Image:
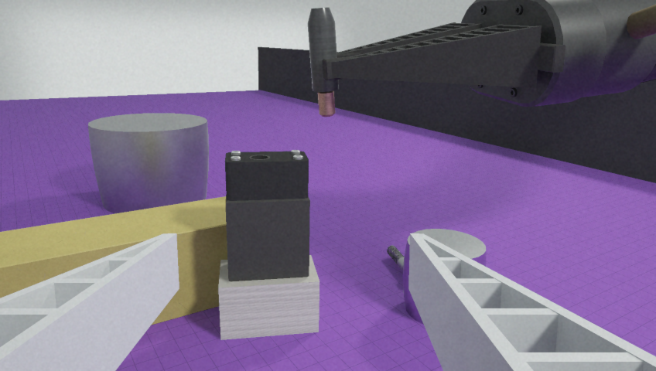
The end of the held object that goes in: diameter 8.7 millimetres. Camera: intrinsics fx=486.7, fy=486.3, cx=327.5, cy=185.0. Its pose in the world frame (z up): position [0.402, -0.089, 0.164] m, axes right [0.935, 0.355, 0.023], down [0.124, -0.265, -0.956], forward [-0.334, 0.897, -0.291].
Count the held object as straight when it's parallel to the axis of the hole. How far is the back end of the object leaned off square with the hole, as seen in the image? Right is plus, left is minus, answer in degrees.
-5°

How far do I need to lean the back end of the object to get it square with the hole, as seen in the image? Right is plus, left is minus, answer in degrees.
5°

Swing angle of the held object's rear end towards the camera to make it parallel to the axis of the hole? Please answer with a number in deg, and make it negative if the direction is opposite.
-3

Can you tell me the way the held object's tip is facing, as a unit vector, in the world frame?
[0.06, 0.09, -0.99]

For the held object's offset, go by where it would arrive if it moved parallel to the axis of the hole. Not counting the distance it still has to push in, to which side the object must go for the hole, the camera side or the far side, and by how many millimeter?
To the camera side, 3.7 mm.

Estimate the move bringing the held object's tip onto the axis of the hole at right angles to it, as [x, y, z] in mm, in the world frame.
[-31.4, -18.5, 0.0]

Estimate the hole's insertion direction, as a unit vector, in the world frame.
[0.00, 0.00, -1.00]

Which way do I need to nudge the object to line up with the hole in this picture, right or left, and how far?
Left, 36.2 mm
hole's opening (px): (259, 157)
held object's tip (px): (327, 115)
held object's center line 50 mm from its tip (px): (320, 17)
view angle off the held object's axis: 78°
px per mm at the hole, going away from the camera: 0.5
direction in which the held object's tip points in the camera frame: [0.06, 0.93, 0.35]
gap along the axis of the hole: 22.4 mm
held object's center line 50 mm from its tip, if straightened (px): (329, 17)
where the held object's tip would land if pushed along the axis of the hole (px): (326, 156)
